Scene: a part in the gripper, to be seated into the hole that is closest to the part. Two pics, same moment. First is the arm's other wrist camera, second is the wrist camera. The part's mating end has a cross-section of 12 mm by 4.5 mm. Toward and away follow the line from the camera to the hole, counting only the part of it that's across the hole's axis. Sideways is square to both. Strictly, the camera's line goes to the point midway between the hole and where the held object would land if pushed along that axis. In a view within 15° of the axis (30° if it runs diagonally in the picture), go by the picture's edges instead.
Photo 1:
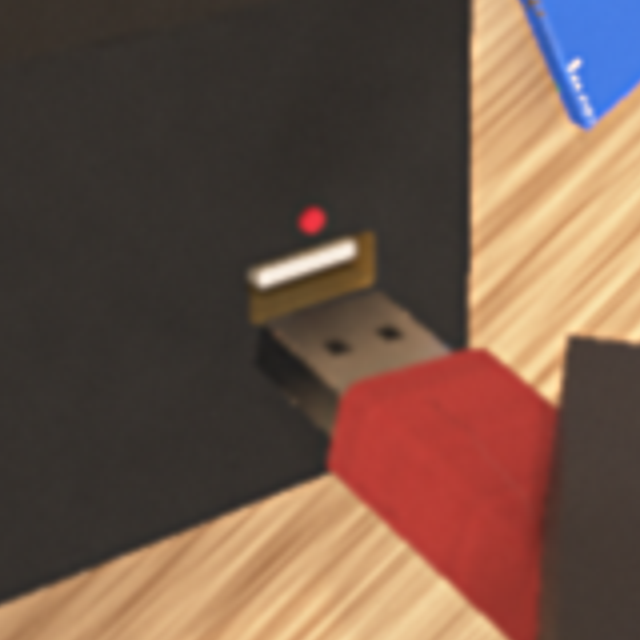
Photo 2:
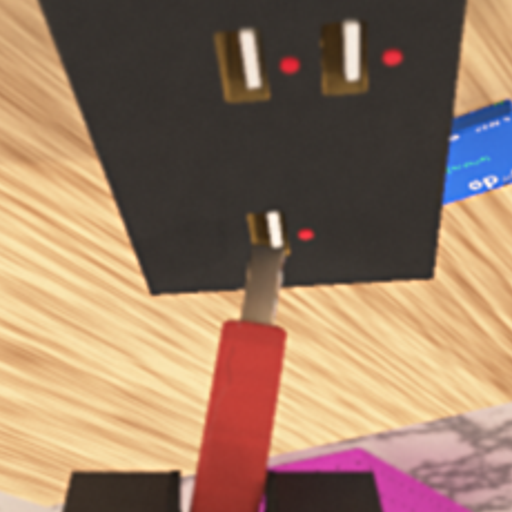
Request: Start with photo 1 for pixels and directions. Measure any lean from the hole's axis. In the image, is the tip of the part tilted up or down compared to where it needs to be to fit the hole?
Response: up
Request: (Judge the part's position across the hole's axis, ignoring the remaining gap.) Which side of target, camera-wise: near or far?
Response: Near.
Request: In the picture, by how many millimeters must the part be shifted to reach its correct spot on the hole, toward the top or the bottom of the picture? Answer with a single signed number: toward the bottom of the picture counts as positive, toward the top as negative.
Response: -3 mm
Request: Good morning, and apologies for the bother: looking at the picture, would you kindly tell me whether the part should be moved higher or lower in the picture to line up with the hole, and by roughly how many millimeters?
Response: Higher, by 3 mm
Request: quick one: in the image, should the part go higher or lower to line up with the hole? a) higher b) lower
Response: a
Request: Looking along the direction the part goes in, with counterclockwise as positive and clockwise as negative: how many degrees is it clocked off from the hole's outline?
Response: -7°
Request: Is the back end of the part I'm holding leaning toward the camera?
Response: No.
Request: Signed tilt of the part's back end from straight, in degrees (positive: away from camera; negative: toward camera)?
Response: +8°
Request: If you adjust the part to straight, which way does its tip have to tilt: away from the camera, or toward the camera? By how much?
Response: Away from the camera, 8 degrees
